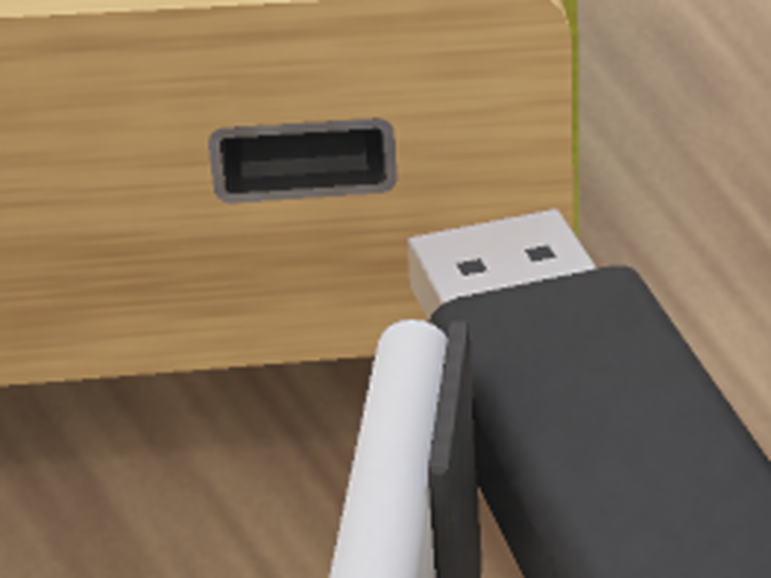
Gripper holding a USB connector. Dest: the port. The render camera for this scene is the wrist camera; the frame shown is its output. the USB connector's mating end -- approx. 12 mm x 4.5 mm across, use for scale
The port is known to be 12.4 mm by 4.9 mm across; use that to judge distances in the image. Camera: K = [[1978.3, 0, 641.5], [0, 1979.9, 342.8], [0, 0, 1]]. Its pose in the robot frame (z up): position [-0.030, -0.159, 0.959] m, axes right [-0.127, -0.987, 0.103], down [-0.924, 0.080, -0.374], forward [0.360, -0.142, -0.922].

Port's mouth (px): (304, 160)
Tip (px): (483, 246)
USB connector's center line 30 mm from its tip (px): (624, 482)
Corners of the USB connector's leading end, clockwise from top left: (405, 236), (557, 207), (558, 256), (409, 286)
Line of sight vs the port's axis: 28°
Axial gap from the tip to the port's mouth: 7 mm
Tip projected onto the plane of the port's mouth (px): (474, 198)
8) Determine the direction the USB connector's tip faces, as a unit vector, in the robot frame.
[0.82, 0.21, -0.53]
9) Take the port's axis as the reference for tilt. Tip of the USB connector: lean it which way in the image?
Right
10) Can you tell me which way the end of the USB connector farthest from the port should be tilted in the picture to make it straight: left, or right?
Left
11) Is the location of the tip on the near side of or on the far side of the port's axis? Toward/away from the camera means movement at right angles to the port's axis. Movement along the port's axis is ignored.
Far side
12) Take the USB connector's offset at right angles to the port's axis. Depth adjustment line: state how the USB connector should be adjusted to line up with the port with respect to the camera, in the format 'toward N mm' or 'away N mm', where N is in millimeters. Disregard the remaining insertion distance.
toward 5 mm
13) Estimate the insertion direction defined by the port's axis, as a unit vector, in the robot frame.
[0.83, 0.00, -0.56]
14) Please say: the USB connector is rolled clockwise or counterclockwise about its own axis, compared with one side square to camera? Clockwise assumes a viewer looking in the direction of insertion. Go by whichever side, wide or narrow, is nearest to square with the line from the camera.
Clockwise
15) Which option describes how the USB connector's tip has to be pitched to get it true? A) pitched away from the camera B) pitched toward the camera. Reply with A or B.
A
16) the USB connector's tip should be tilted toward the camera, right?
no
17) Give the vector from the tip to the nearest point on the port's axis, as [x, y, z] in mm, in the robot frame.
[2.5, 13.0, 3.6]
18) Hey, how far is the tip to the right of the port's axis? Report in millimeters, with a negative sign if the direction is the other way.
13
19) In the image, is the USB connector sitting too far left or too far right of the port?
Right
